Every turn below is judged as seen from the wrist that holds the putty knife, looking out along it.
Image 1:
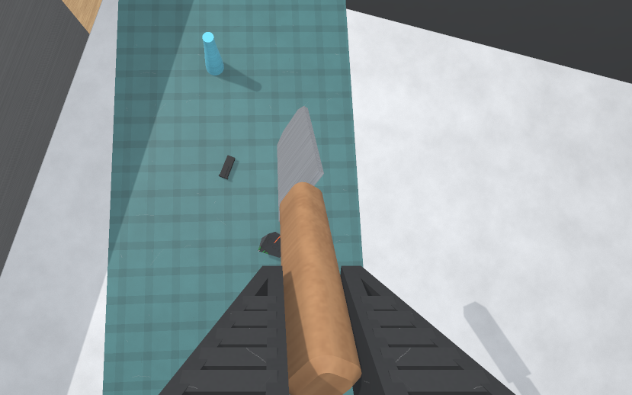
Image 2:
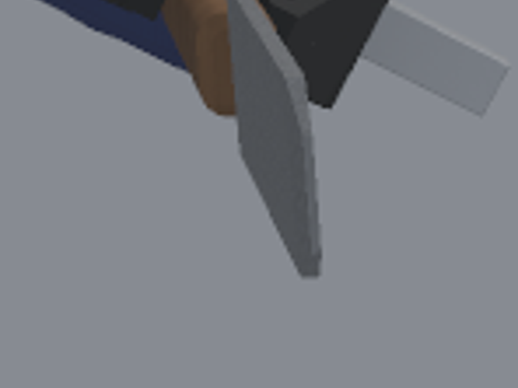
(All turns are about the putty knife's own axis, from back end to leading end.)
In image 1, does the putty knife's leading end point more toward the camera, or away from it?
away
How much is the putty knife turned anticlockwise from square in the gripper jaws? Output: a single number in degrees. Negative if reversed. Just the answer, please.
-32
